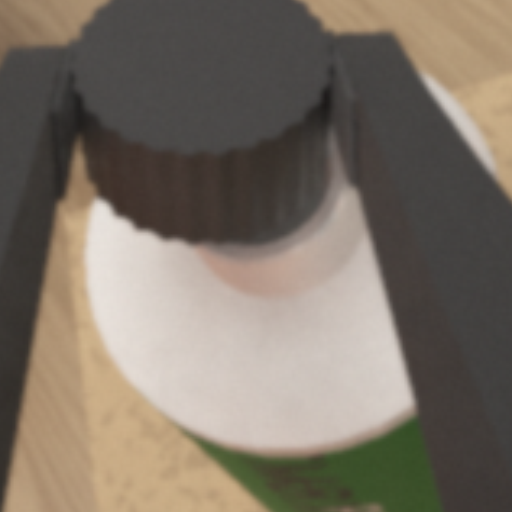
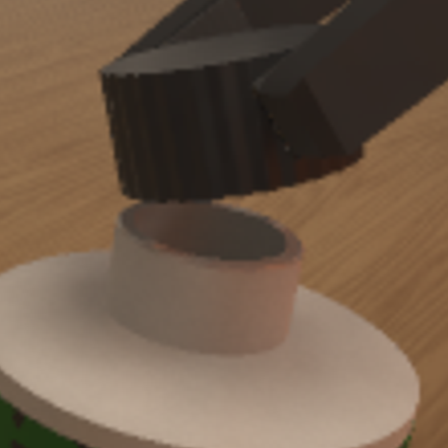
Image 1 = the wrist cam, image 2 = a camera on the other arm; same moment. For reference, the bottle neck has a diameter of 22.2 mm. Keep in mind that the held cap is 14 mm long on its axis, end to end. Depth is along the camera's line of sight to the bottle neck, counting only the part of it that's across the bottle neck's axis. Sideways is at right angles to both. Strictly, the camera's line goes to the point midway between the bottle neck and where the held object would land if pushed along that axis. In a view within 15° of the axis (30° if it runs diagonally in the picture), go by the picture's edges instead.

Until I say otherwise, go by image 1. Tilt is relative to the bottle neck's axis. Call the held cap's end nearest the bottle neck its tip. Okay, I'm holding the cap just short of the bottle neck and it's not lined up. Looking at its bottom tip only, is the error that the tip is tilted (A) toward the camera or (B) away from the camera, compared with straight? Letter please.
A
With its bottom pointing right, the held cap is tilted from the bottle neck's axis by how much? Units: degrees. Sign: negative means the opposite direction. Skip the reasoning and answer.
-19
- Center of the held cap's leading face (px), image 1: (205, 143)
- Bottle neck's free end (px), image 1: (256, 172)
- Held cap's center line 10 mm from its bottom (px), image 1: (202, 81)
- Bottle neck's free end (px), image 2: (210, 230)
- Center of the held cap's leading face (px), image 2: (240, 170)
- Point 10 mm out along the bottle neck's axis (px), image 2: (224, 150)
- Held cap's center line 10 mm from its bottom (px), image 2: (225, 85)
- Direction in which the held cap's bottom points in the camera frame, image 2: [0.20, 0.97, 0.15]
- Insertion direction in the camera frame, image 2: [-0.10, 0.94, 0.33]
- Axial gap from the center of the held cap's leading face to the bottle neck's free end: 8.8 mm
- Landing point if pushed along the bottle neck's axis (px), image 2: (227, 241)
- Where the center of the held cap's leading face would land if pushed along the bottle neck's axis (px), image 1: (226, 178)
